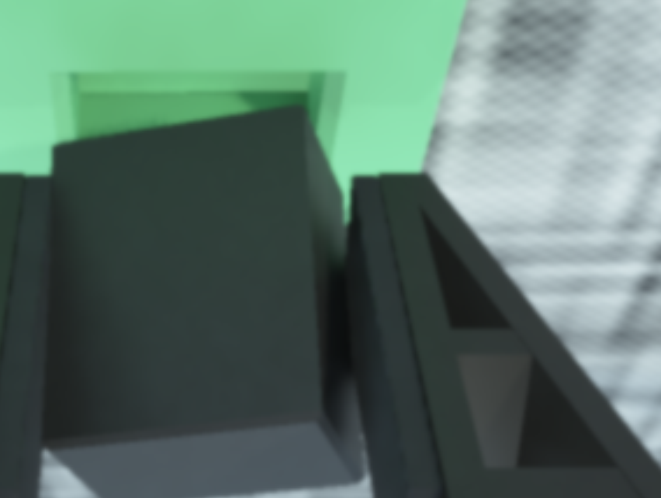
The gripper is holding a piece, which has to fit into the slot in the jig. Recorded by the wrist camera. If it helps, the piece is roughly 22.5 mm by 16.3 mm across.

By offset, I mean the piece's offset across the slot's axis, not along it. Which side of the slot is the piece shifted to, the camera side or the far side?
The camera side, 3.1 mm.

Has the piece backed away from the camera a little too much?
No

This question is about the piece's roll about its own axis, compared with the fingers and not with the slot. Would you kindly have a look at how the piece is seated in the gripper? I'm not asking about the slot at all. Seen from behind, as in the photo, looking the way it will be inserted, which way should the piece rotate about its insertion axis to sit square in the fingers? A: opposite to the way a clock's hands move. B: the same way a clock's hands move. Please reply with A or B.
B

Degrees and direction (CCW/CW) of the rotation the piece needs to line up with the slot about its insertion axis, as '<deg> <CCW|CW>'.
17.3 CW

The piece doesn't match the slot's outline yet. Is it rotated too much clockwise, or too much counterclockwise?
It's rotated too much counterclockwise.
